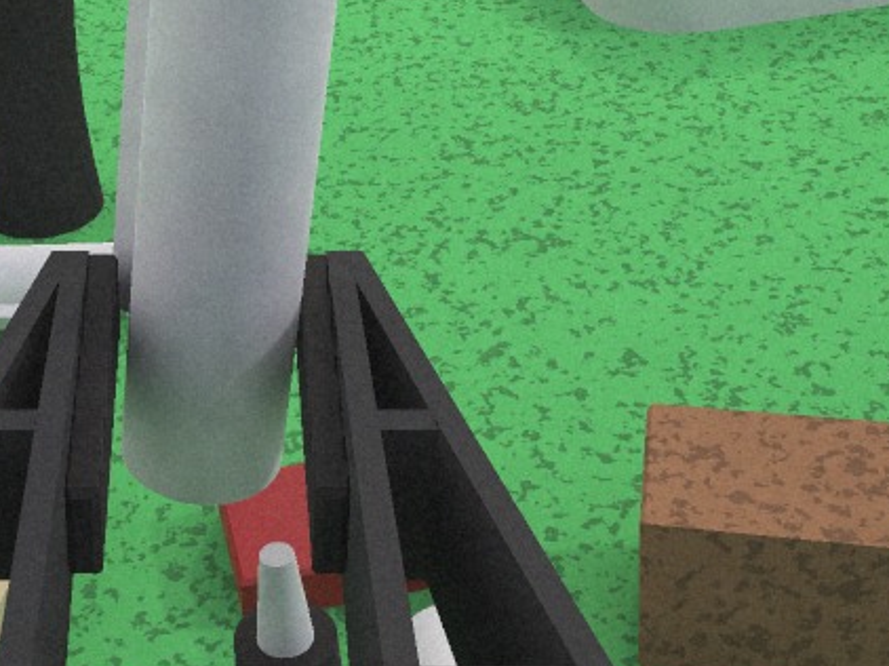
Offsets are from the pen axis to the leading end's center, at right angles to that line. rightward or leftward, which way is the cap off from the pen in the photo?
leftward
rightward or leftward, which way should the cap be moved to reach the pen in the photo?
rightward
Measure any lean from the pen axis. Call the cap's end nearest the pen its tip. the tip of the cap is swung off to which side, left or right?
left
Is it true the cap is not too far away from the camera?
No
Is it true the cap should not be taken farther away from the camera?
Yes
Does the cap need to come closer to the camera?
Yes.
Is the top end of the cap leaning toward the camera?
Yes
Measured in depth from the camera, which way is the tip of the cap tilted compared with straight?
Away from the camera
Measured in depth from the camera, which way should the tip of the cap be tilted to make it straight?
Toward the camera
